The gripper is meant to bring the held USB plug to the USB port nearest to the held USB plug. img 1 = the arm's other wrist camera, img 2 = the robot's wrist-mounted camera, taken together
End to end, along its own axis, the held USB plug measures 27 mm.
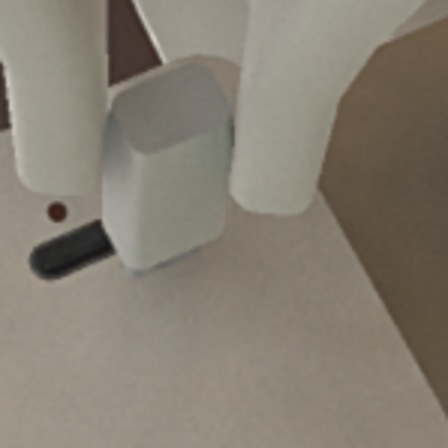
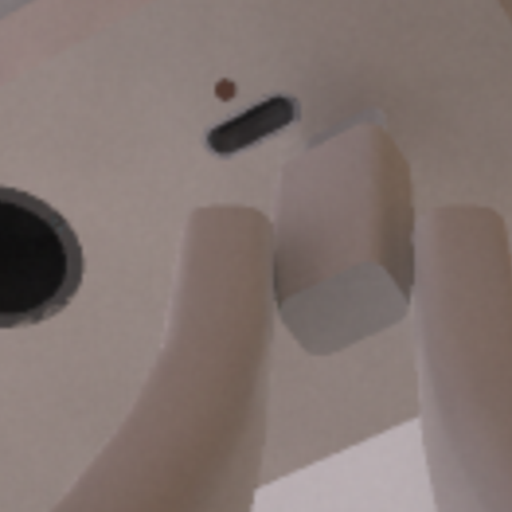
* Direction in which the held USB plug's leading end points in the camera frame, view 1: [-0.10, 0.23, 0.97]
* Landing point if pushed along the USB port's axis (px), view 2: (343, 128)
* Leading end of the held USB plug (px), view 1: (161, 256)

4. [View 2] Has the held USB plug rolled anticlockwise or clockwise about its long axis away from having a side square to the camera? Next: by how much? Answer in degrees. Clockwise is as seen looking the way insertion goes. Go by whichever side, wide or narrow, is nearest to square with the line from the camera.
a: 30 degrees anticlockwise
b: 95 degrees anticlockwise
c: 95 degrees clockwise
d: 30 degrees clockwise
a
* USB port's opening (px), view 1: (76, 249)
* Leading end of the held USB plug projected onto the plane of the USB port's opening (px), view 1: (161, 259)
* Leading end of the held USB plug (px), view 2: (343, 132)
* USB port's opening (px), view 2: (251, 125)

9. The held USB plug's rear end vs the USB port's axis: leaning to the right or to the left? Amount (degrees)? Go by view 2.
0 degrees
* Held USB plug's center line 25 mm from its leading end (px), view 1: (170, 123)
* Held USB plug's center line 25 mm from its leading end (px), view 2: (343, 291)

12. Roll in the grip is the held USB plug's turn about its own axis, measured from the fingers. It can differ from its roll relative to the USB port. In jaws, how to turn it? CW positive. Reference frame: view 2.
+30°
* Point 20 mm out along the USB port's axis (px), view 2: (237, 247)
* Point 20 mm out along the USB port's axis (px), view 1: (70, 148)
